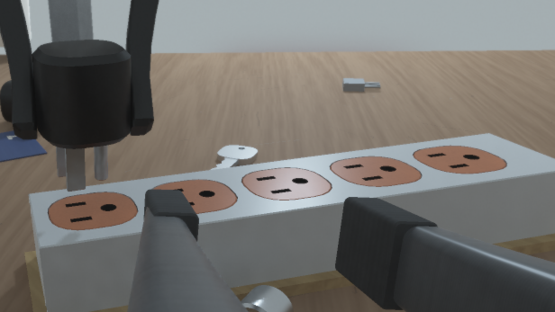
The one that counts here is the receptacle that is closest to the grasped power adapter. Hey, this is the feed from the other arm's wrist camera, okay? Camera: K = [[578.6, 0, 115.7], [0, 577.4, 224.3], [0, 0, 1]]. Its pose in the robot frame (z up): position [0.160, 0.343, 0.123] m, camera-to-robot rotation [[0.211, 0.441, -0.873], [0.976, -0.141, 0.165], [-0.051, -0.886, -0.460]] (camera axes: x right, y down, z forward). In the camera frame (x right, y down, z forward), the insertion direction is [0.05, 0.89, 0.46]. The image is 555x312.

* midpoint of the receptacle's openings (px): [92, 209]
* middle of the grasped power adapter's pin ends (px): [85, 180]
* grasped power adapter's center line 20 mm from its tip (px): [83, 126]
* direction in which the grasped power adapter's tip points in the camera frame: [0.00, 0.88, 0.48]
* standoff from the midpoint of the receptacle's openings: 11.5 mm
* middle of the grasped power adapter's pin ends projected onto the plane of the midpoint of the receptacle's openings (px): [87, 210]
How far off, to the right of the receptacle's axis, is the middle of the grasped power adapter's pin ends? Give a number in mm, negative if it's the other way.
-1.7
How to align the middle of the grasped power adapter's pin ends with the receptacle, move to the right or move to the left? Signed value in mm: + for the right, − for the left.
1.7
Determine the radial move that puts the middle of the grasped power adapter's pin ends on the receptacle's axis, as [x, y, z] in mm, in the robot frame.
[0.3, 1.7, 0.0]
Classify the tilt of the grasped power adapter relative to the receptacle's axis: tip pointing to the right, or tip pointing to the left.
left
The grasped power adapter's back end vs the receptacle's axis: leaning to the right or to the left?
right
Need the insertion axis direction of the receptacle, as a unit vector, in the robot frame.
[0.00, 0.00, -1.00]
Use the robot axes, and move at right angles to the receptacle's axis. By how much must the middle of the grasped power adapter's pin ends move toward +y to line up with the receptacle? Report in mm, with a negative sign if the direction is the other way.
1.7
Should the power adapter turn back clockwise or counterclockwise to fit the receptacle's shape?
clockwise
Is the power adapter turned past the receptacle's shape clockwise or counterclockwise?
counterclockwise
